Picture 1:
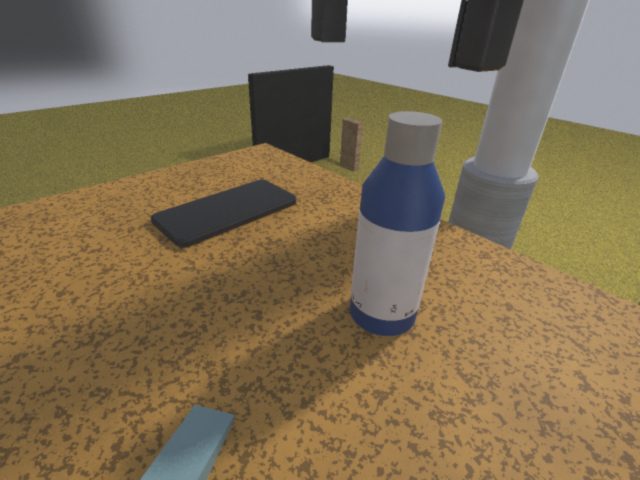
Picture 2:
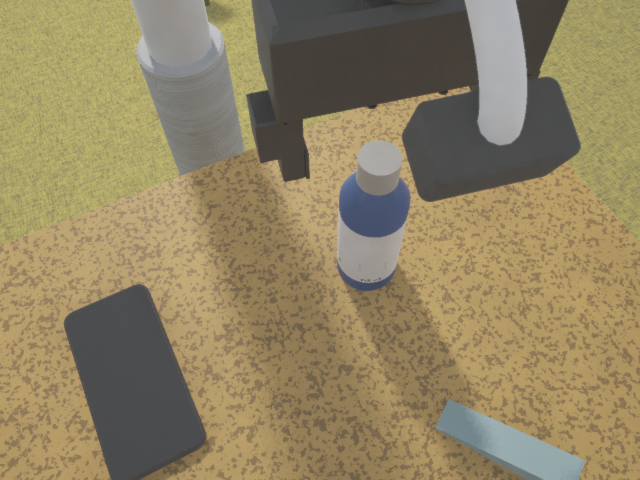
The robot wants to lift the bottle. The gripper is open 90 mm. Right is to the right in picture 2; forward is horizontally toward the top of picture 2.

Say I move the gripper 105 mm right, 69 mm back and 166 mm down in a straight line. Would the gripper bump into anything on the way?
No.
